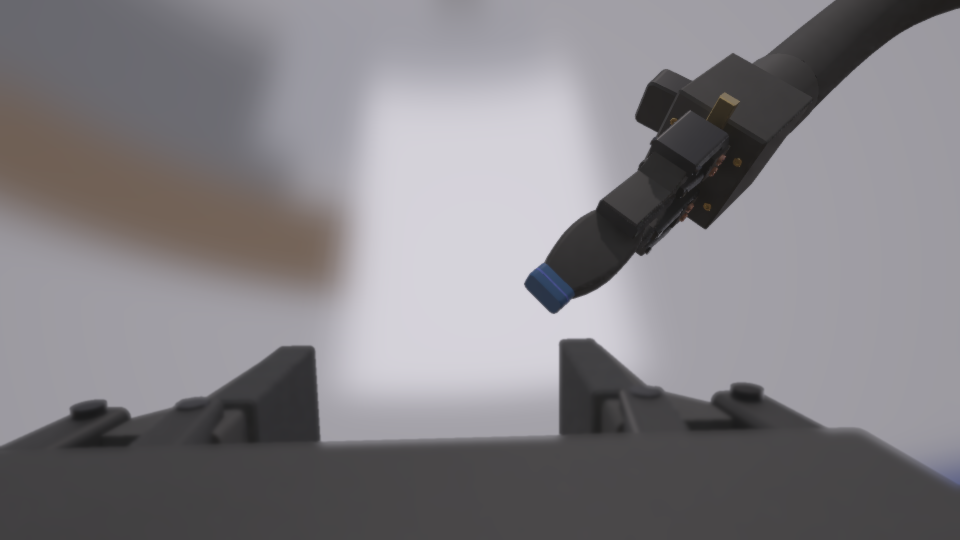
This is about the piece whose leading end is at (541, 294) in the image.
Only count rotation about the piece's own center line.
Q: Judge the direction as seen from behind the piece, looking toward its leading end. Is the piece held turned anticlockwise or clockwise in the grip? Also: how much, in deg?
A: anticlockwise, 9°

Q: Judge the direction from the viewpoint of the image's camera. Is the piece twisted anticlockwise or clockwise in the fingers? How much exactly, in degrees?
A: clockwise, 9°
